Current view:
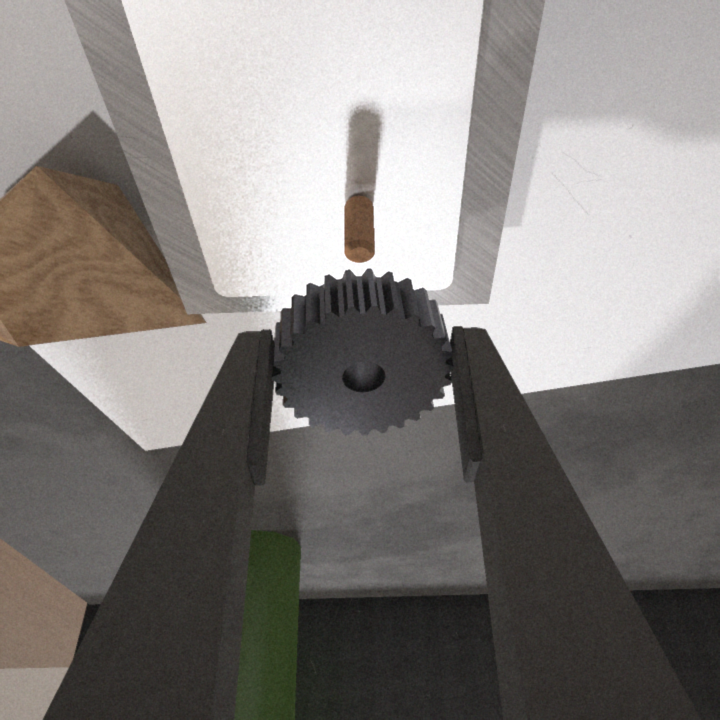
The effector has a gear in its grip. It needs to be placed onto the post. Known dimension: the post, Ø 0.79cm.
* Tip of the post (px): (359, 255)
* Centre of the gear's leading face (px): (360, 338)
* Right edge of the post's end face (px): (370, 255)
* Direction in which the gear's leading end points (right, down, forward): [-0.06, -0.69, 0.72]
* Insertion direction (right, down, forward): [-0.01, -0.79, 0.61]
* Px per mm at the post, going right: 4.1
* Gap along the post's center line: 29.6 mm
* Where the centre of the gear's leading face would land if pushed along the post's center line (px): (358, 244)
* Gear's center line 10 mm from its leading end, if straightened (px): (360, 376)
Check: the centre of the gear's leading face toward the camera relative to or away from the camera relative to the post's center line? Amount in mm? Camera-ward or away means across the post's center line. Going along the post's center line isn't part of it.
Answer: Toward, 3.7 mm
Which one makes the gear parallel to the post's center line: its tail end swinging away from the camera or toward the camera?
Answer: Away
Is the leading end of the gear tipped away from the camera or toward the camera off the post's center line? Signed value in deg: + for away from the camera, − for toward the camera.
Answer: 9
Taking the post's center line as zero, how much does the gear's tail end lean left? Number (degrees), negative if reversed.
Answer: -3
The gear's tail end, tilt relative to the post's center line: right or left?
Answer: Right
